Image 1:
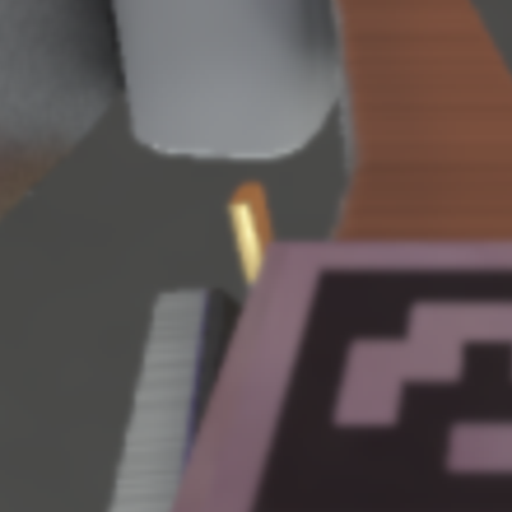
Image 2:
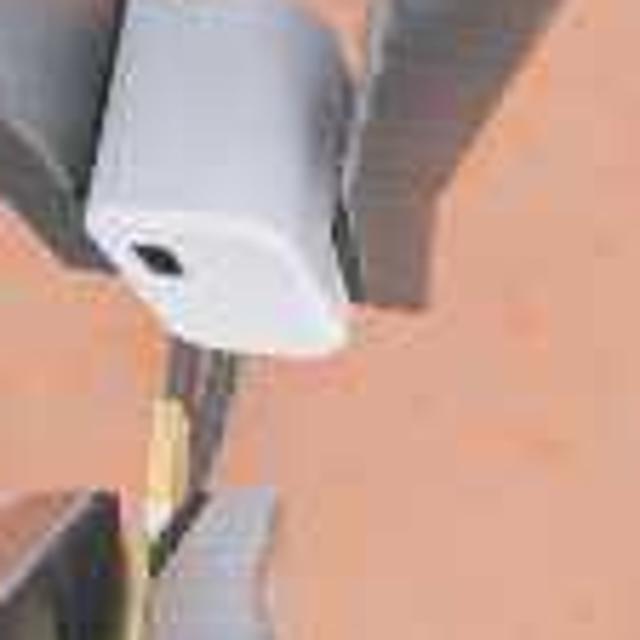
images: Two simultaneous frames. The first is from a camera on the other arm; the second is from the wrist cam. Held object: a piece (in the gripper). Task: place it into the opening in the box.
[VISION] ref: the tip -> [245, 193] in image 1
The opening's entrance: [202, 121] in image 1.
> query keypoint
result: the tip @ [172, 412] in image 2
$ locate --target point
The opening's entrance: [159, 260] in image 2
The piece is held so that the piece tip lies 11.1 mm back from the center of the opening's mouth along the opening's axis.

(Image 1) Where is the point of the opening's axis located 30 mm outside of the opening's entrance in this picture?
[234, 369]

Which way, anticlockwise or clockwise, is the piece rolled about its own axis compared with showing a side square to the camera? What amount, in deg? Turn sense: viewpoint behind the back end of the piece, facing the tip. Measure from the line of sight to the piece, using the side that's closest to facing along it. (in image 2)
Can't tell exactly from this view: probably between 8° anticlockwise and 56° anticlockwise. A closer look or another angle would help.

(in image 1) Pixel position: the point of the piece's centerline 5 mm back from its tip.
[255, 236]

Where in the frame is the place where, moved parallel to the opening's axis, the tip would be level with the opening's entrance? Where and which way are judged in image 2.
[194, 287]

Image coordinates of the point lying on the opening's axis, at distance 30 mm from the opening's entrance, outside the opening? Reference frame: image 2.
[92, 619]

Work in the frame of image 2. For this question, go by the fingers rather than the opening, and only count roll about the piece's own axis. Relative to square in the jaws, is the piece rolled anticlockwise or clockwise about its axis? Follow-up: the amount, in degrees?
Unclear from this view: probably between 18° clockwise and 30° anticlockwise. A closer look or another angle would help.

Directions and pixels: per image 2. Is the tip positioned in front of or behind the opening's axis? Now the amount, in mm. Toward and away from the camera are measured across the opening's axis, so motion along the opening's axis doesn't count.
3.7 mm behind

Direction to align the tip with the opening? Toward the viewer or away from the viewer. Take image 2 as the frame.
toward

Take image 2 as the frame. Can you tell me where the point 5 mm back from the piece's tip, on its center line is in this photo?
[168, 468]

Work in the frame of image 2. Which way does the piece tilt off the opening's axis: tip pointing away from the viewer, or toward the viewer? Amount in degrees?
8° away

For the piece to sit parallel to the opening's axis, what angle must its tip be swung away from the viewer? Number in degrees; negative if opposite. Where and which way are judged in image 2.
-8

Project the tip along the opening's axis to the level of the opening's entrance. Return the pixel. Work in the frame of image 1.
[234, 98]

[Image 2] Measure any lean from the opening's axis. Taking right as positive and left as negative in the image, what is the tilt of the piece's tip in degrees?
-5°

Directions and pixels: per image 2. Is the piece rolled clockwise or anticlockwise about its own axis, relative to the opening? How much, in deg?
Unclear from this view: somewhere between 28° clockwise and 20° anticlockwise. I'd look again from closer, or from another side.
